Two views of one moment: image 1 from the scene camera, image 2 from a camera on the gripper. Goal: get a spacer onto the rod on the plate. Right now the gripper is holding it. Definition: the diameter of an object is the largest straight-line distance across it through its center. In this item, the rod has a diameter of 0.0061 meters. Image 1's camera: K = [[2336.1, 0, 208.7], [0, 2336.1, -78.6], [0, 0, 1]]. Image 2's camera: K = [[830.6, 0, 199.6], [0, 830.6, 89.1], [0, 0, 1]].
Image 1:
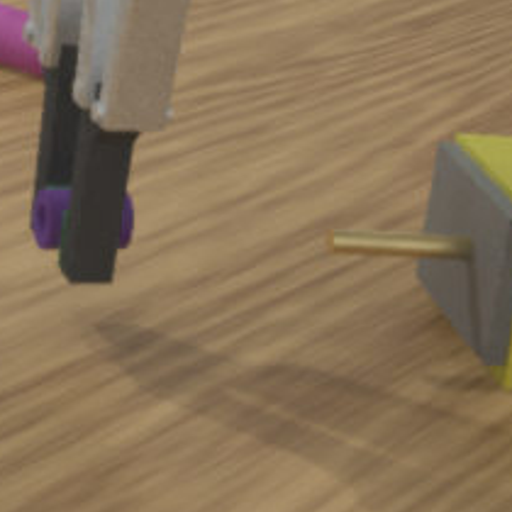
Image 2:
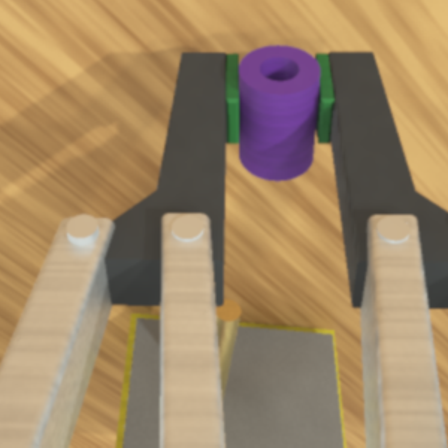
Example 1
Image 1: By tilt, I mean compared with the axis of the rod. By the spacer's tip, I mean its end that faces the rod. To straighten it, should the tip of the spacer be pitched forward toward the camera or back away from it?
The tip should be pitched forward toward the camera.
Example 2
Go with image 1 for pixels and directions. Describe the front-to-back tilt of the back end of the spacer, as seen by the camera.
Leaning toward the camera
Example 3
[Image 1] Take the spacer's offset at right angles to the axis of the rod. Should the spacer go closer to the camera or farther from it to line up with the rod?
Closer
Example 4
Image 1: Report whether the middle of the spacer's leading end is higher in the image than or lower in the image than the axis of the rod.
Higher
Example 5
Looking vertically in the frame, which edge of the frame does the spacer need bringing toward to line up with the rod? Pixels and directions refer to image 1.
The bottom edge
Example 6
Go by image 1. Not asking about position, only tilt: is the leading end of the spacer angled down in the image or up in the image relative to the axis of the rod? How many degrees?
3 deg up
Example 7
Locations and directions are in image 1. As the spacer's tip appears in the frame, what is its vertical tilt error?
Tip tilted up
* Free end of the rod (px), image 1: (330, 240)
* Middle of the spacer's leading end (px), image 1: (124, 219)
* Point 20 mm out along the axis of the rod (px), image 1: (252, 236)
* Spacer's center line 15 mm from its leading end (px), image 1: (65, 219)
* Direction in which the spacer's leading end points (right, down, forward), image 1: [0.93, 0.05, 0.36]
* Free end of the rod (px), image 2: (227, 310)
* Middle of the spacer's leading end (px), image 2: (276, 155)
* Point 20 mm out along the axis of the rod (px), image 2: (238, 254)
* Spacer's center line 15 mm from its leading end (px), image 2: (278, 95)
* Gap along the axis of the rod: 51.7 mm
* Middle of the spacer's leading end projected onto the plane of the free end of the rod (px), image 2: (243, 316)
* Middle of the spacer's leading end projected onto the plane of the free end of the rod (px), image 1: (327, 230)
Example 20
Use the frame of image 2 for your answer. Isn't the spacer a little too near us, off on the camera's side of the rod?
Yes
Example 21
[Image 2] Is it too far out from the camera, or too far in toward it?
Too far in toward the camera, 0.7 mm.
